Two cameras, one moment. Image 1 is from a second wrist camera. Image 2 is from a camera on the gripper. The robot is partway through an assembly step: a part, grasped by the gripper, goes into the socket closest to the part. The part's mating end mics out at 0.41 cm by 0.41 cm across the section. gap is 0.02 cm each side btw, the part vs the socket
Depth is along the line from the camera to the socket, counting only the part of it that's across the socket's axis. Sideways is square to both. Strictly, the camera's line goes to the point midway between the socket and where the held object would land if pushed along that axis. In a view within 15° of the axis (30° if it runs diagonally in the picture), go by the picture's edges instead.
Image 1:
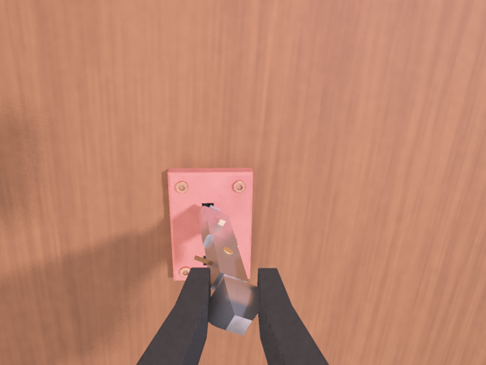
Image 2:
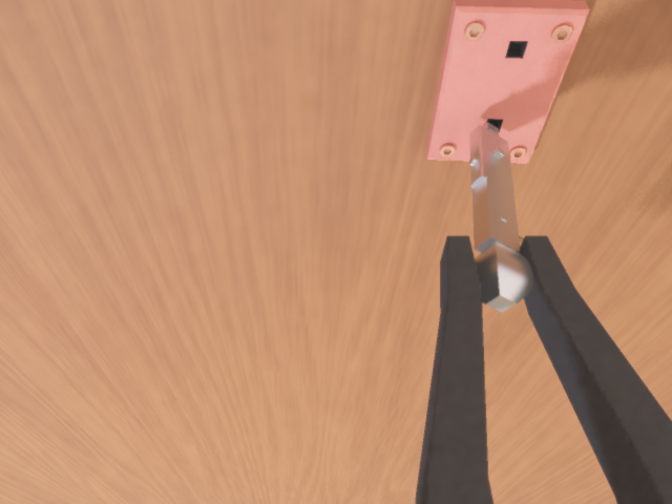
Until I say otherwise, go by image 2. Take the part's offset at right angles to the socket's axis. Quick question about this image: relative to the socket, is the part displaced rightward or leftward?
It's displaced leftward.
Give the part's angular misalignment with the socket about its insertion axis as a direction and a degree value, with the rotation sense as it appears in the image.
clockwise 28 deg
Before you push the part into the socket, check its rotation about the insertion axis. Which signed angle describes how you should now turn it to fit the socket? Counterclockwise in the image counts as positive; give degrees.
+28°
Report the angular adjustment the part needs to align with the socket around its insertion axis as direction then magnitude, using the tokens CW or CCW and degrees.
CCW 28
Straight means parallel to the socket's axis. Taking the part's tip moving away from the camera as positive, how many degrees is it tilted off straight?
2°
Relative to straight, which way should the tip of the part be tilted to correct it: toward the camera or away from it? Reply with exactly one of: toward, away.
toward
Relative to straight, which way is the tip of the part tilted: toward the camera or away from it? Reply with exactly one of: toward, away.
away
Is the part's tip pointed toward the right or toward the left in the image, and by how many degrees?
Toward the right, 5°
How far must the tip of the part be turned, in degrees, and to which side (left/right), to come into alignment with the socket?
5 degrees, left
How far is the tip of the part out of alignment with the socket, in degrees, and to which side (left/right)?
5 degrees, right
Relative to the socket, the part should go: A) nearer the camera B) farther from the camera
B
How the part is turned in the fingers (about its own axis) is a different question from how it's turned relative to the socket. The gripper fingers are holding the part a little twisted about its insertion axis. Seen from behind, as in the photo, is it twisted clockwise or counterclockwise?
Clockwise
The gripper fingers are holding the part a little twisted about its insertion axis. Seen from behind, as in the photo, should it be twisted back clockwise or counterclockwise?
Counterclockwise
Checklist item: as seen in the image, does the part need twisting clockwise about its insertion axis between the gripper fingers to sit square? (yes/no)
No
